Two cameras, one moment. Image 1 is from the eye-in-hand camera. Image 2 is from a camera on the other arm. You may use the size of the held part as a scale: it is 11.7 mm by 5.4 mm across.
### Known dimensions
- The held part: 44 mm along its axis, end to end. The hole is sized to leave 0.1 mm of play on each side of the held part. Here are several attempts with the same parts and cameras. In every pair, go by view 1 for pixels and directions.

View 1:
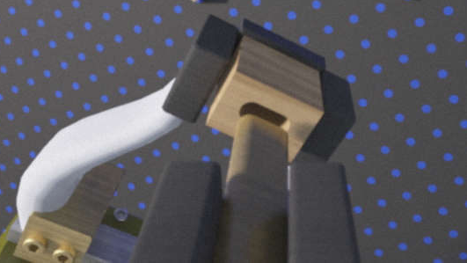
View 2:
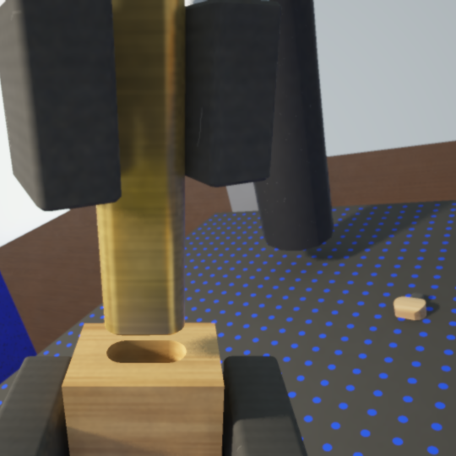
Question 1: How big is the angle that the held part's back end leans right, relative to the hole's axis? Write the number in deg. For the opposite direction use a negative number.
0

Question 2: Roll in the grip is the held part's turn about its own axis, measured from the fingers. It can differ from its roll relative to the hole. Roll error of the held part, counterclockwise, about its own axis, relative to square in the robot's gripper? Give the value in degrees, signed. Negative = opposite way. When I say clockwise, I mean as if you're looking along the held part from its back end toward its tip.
-28

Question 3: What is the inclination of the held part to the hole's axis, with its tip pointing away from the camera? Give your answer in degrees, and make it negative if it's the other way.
0
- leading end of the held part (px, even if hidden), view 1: (263, 129)

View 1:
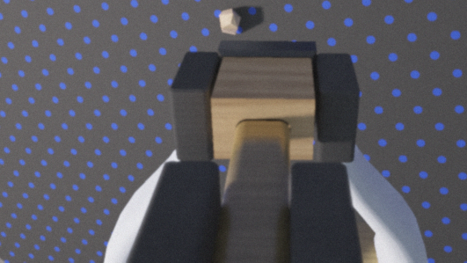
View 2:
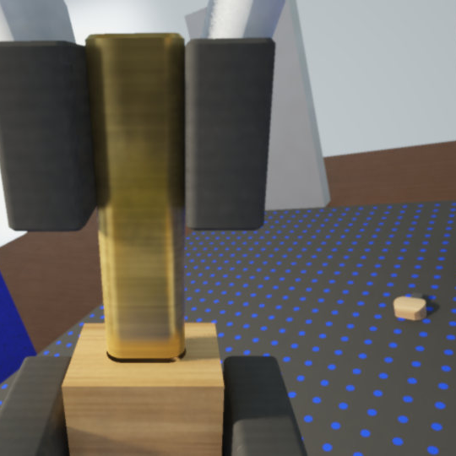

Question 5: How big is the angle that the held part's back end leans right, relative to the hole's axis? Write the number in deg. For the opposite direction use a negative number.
0

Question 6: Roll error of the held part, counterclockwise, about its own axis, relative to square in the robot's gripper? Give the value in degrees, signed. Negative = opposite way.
0

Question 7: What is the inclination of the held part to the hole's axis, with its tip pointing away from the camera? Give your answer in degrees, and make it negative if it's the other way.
0
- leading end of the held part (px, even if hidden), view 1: (263, 130)

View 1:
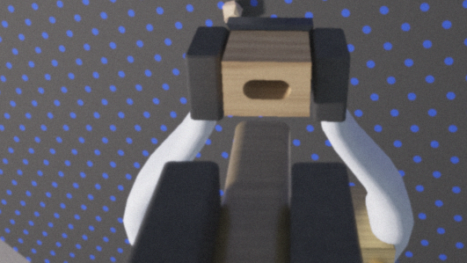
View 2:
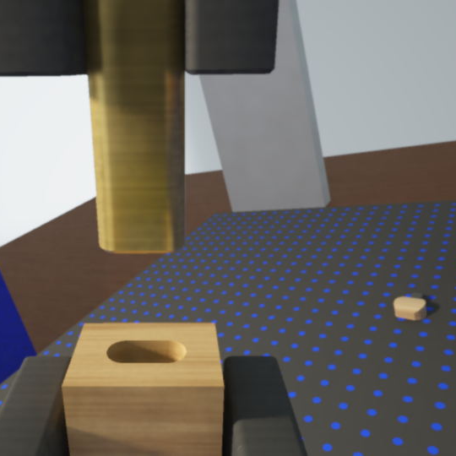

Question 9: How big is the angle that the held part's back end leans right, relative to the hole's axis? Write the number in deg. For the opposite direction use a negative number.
0

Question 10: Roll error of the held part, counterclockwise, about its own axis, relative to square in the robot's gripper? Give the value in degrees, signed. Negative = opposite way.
0

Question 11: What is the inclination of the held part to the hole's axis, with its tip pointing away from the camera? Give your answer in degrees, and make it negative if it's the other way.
0
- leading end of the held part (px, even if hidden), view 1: (263, 129)

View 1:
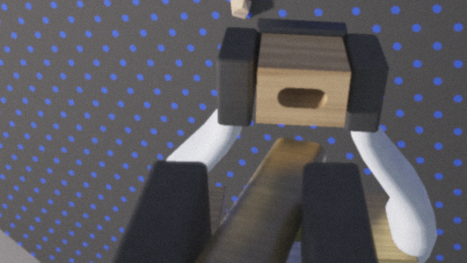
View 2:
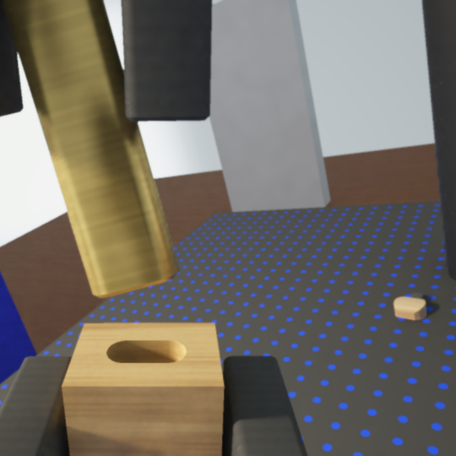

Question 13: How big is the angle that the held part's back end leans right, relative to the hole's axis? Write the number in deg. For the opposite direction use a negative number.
-14

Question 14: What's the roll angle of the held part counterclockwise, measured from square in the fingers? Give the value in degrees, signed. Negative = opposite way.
-3

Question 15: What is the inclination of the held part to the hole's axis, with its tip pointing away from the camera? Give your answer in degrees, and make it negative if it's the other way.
+14
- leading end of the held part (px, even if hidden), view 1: (300, 150)
